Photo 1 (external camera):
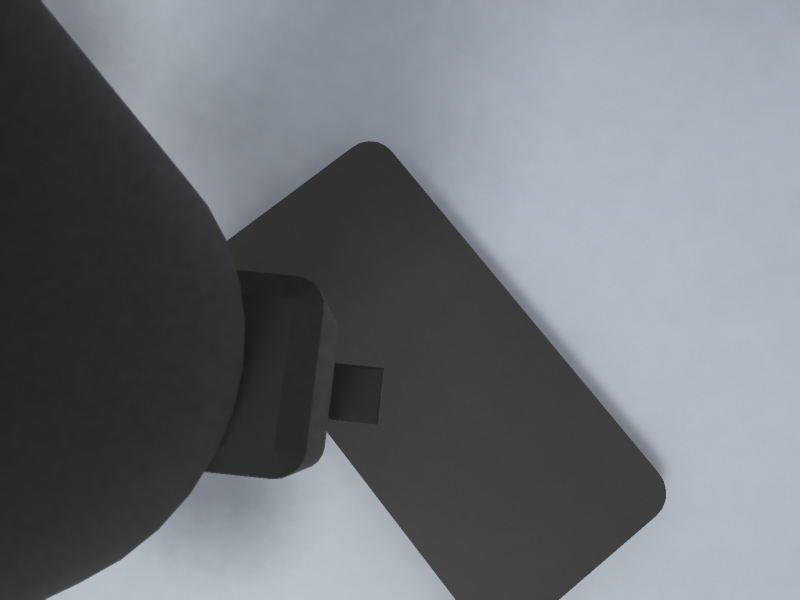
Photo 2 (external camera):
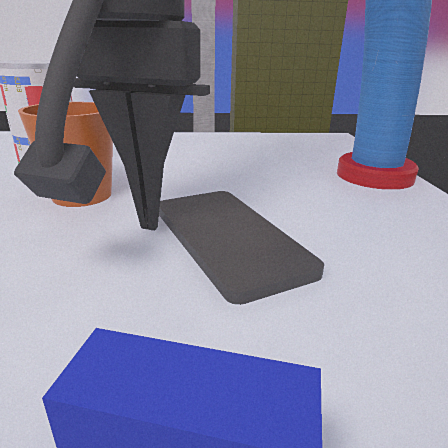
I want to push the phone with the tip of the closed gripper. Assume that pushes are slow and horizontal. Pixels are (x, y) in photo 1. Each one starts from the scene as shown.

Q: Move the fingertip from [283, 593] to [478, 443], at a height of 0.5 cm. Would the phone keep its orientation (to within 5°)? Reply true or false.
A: false

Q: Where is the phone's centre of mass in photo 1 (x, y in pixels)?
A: [431, 378]

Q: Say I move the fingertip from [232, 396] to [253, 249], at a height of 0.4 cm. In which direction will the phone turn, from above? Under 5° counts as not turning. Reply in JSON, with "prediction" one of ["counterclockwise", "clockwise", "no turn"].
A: {"prediction": "clockwise"}

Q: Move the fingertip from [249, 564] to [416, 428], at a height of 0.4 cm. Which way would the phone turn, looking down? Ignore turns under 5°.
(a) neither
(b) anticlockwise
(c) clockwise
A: b

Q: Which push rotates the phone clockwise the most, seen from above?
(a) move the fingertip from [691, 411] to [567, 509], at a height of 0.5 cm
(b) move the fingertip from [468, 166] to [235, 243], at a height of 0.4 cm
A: (a)

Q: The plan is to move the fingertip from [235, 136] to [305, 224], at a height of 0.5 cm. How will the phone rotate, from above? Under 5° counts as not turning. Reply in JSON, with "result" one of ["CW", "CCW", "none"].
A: {"result": "none"}

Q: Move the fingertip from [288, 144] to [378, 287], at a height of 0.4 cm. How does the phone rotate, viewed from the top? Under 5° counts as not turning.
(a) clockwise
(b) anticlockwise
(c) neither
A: c

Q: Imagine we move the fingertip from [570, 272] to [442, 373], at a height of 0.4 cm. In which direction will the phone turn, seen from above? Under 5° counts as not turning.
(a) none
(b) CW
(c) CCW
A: a

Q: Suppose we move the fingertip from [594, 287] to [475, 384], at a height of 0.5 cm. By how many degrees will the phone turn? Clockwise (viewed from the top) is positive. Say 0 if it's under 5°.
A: 10

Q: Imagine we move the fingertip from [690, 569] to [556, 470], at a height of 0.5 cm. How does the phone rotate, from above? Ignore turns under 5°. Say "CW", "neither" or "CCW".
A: neither

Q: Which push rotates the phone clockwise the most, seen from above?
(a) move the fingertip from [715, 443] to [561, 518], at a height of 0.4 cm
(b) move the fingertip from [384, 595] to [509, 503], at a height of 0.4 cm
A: (a)
